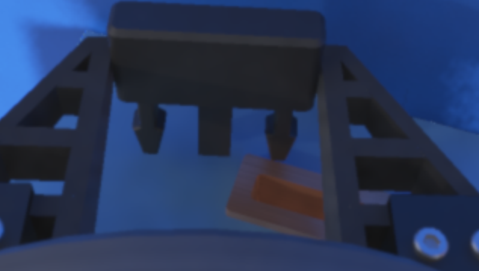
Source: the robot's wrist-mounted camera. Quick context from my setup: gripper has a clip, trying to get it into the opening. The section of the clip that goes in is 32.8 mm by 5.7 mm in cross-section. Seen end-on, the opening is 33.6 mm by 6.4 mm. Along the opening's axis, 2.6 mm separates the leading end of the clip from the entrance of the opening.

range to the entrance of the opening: 15.0 cm

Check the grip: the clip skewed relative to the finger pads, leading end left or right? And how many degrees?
right, 1°
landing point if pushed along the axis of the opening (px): (214, 152)

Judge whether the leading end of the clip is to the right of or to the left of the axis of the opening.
left

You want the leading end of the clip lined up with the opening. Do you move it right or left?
right

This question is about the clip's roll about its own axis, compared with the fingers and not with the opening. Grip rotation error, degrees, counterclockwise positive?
-2°

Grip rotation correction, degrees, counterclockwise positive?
+2°
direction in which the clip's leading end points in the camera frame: [-0.04, 0.65, 0.76]

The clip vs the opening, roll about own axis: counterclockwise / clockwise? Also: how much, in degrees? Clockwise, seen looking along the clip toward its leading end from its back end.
counterclockwise, 15°

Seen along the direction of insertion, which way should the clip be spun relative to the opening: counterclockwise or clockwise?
It should be spun clockwise.
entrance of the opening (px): (333, 208)
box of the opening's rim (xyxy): [249, 172, 419, 247]

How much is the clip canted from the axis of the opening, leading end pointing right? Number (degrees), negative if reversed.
1

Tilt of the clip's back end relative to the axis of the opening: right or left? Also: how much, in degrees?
left, 1°

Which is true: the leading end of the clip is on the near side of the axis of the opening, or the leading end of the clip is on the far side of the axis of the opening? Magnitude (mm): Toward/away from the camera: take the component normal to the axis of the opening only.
far side, 8 mm

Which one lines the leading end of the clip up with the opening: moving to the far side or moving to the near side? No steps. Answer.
near side
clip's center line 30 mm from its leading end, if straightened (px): (218, 50)
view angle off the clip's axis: 34°
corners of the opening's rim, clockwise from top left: (257, 172), (419, 219), (414, 247), (249, 198)
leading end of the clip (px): (215, 145)
